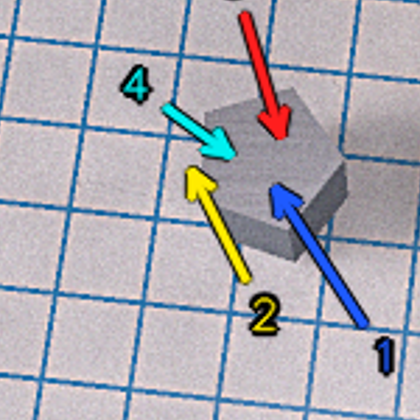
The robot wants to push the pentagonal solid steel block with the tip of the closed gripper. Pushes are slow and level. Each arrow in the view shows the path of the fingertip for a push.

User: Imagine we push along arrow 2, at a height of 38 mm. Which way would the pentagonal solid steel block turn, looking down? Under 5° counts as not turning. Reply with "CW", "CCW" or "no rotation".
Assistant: CW

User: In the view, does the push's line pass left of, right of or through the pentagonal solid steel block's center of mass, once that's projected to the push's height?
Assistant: Left of it

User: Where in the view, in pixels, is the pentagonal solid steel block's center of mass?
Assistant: (270, 176)

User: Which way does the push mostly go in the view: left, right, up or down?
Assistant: up
